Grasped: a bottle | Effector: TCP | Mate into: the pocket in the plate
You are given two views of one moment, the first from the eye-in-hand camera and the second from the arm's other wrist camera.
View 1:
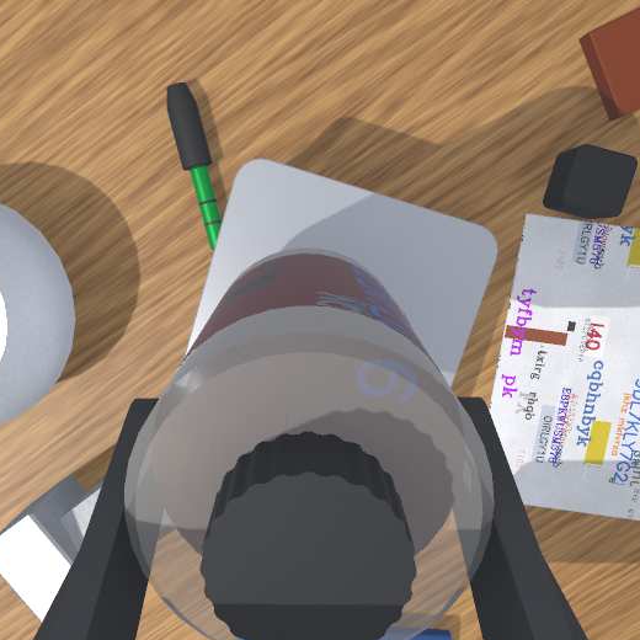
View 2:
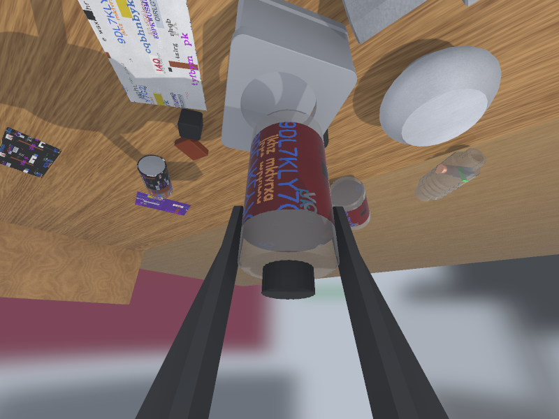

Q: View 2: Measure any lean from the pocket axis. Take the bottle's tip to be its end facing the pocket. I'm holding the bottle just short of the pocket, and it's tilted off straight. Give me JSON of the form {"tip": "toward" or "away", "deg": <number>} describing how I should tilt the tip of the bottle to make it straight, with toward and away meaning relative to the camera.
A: {"tip": "toward", "deg": 6}
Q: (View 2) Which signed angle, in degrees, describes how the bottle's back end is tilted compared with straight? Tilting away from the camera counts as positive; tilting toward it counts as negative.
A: -6°
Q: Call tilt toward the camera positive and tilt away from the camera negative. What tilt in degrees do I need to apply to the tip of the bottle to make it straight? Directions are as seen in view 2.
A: +6°
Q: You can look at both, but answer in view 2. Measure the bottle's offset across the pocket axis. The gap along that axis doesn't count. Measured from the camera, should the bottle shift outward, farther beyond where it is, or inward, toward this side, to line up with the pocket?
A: Inward
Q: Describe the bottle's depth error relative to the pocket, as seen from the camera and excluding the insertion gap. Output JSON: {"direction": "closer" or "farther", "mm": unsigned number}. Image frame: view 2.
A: {"direction": "farther", "mm": 9.9}
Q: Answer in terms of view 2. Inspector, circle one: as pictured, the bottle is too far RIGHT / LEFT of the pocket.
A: Right
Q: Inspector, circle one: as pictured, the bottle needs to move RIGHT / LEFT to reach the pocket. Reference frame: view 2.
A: Left
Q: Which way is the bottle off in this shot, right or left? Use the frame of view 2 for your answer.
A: It's off to the right.
